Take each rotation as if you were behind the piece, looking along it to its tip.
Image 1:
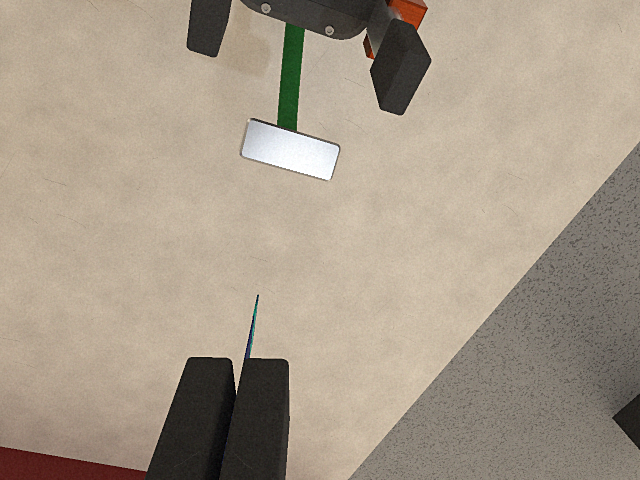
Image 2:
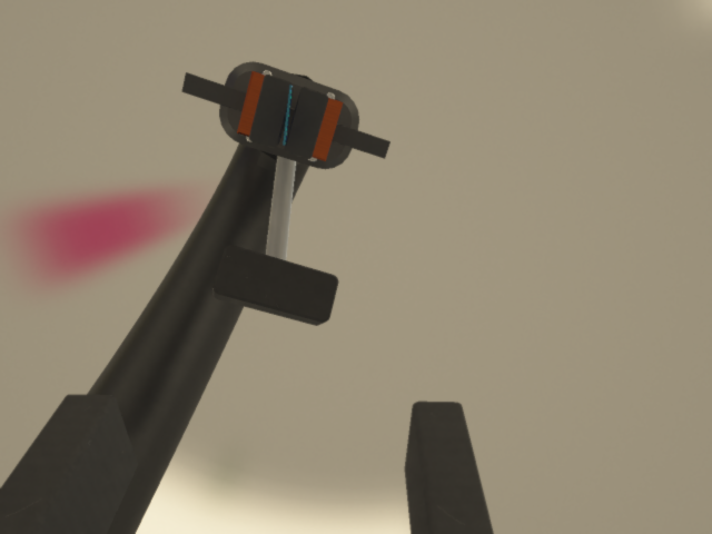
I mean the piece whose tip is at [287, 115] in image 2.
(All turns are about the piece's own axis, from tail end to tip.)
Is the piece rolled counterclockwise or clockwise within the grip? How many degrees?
Clockwise, 8°
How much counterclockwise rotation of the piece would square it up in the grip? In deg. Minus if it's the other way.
8
